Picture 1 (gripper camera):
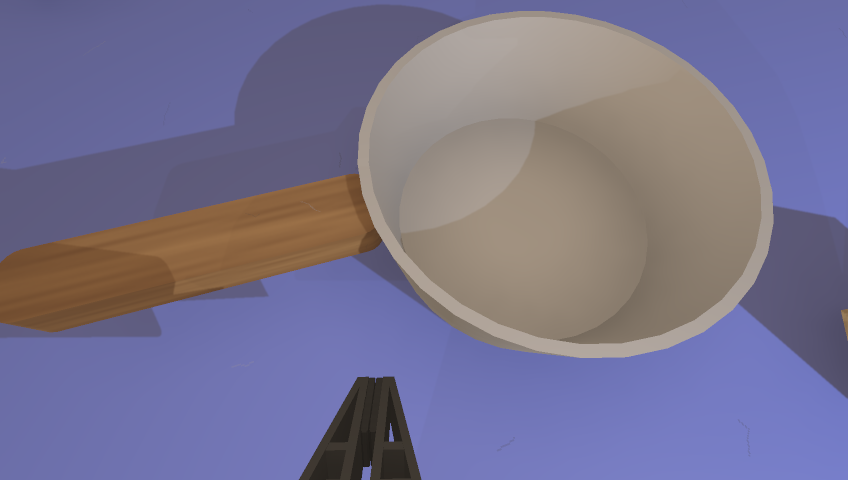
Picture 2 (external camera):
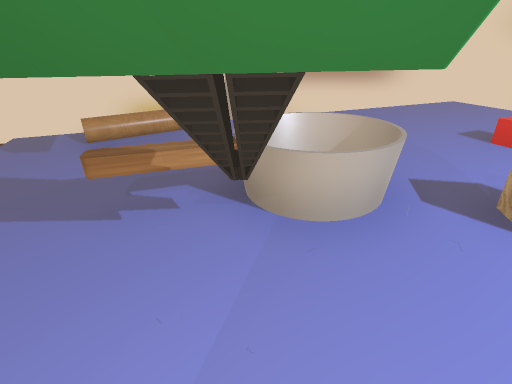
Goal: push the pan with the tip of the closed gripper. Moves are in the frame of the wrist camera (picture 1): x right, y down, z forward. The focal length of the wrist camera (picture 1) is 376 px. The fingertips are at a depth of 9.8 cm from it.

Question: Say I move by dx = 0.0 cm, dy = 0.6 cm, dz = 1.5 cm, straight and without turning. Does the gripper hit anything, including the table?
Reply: No.

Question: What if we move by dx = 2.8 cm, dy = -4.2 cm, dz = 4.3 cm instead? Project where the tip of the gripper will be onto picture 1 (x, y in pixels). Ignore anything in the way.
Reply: (466, 234)

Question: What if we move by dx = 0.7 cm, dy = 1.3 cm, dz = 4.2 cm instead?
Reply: (409, 381)

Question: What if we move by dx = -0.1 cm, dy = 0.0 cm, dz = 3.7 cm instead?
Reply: (385, 351)

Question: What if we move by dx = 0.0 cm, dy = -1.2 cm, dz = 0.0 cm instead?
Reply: (376, 346)

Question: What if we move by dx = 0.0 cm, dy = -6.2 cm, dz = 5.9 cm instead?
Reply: (394, 188)

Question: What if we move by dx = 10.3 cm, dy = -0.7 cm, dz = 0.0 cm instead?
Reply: (771, 367)
